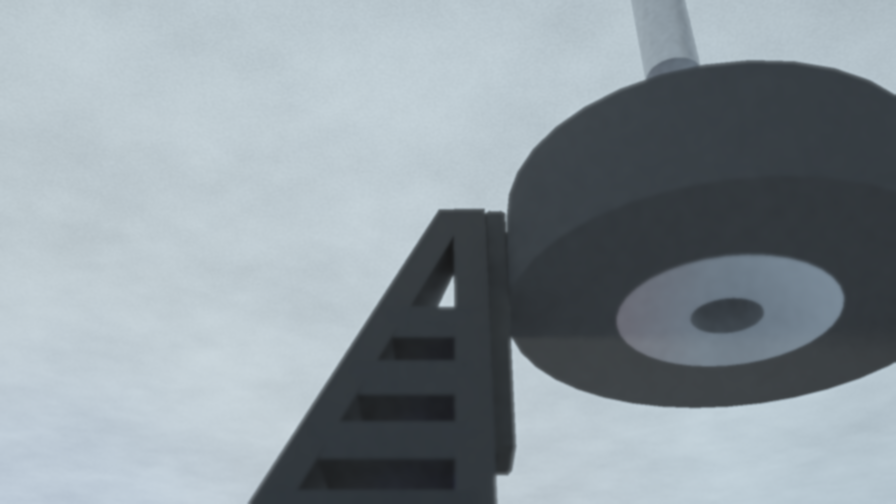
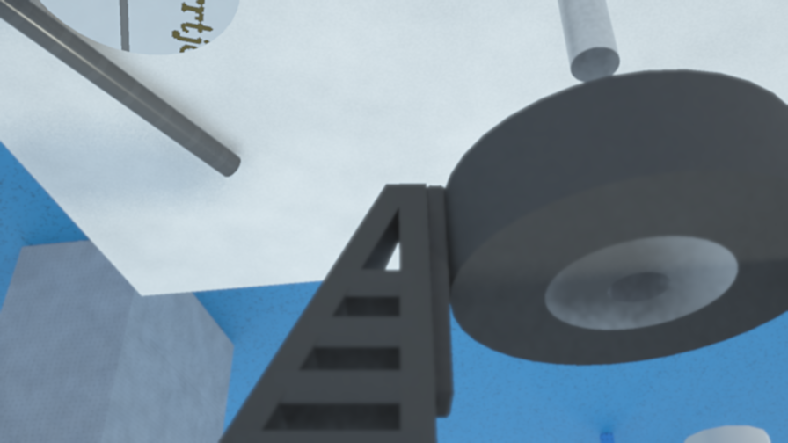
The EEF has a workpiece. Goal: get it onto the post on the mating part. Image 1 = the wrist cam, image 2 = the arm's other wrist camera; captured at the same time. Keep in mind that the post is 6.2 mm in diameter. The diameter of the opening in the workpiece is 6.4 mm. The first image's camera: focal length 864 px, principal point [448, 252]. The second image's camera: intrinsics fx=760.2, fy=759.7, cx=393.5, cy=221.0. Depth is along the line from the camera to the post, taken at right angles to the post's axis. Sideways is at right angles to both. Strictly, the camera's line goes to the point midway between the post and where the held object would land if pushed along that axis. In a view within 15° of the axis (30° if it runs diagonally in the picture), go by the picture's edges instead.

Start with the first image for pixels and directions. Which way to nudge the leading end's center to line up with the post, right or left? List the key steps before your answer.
Leading end at [708, 205], post at [673, 78]
Gap along the axis ≈ 19.0 mm
Pushed straight on, it lands at [679, 69]
Its miss has a component of 7.3 px right
Scale that way ≈ 9.35 px/mm
Offset = 7.3 / 9.35 = 0.8 mm
Answer: left
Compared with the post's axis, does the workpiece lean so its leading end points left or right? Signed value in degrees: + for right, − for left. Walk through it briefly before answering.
Leading end at [708, 205]
10 mm back along its center line: [722, 291]
If it were straight, that would be at [727, 291]
The difference has a component of 4.3 px left
At about 11.35 px/mm, that's 4.3 / 11.35 = 0.4 mm
Its rear end leans asin(0.4 / 10) = 2° that way, so its leading end points right
Answer: 2
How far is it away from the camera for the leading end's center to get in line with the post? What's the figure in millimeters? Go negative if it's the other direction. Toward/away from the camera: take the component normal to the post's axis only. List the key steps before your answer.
The first image: leading end at [708, 205], post at [673, 78]
The second image: leading end at [614, 191], post at [595, 65]
Let g be the gap along the axis, d the offset away from the first image's camera, and s the offset to the right in the first image
s ≈ 0.8 mm
In the first image it looks 12.9 mm out along the axis: 0.72 g + 0.7 d = 12.9
In the second image it looks 14.4 mm out along the axis: 0.72 g - 0.7 d = 14.4
Solving: g = 19.0 mm, d = -1.1 mm
Answer: 1.1
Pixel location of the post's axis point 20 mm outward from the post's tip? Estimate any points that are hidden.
[703, 221]
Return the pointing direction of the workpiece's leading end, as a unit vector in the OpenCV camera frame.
[0.04, -0.82, 0.57]
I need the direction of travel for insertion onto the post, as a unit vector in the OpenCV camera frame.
[0.00, -0.82, 0.57]
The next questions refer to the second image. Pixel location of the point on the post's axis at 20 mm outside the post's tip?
[621, 191]
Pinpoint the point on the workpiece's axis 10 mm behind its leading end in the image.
[633, 266]
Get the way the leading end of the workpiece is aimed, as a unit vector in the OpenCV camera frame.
[-0.04, -0.82, 0.57]
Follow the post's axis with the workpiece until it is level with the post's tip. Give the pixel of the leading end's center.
[590, 72]
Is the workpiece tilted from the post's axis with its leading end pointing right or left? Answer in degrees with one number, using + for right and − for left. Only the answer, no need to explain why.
-2
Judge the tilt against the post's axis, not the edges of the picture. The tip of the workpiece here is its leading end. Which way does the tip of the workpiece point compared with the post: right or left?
Left
